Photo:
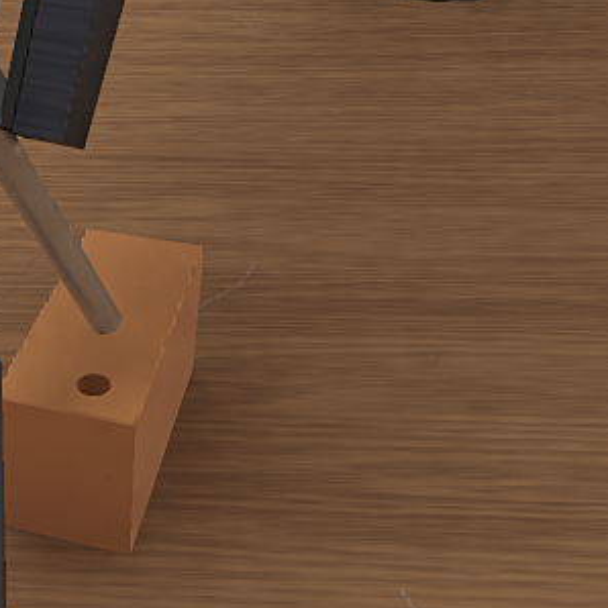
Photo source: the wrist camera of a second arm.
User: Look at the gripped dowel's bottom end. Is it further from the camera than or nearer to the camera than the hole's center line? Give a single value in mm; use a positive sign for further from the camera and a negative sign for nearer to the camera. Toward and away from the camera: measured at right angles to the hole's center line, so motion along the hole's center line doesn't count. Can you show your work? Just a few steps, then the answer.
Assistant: Tip at (107, 321), hole at (93, 384)
Gap along the axis ≈ 13.2 mm
Pushed straight in, it lands at (106, 373)
Its miss has a component of 11.0 px further from the camera
Scale that way ≈ 3.15 px/mm
Offset = 11.0 / 3.15 = 3.5 mm
Answer: 3.5
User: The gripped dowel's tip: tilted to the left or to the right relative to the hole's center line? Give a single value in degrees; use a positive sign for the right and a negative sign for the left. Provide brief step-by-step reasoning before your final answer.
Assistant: Tip at (107, 321)
30 mm back along its center line: (47, 224)
If it were straight, that would be at (109, 184)
The difference has a component of 60.8 px to the left
At about 5.76 px/mm, that's 60.8 / 5.76 = 10.6 mm
Its top leans asin(10.6 / 30) = 21° that way, so its tip points to the right
Answer: 21
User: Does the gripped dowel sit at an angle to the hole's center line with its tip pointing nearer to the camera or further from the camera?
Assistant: further
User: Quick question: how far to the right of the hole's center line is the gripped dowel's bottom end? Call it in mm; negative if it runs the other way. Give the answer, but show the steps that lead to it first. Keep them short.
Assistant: Tip at (107, 321), hole at (93, 384)
Gap along the axis ≈ 13.2 mm
Pushed straight in, it lands at (106, 373)
Its miss has a component of 12.4 px to the right
Scale that way ≈ 4.94 px/mm
Offset = 12.4 / 4.94 = 2.5 mm
Answer: 2.5
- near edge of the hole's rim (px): (93, 396)
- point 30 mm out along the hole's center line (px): (94, 258)
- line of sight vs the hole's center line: 50 deg
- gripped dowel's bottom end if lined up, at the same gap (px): (93, 332)
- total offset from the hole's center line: 4.3 mm
